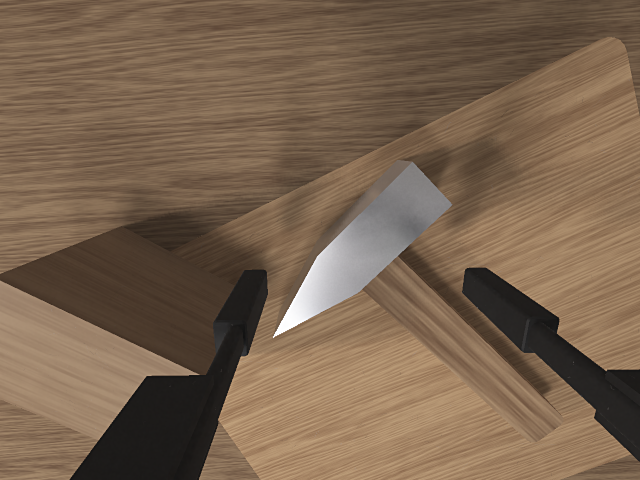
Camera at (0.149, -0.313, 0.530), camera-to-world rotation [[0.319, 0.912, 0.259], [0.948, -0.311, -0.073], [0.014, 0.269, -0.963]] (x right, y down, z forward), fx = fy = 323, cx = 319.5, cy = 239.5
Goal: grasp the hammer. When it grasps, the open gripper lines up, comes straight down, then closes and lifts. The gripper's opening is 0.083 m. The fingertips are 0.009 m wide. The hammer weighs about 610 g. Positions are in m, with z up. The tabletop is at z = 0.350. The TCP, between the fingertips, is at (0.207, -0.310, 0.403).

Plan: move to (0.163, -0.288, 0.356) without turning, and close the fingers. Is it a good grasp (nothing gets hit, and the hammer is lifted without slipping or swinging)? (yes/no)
no
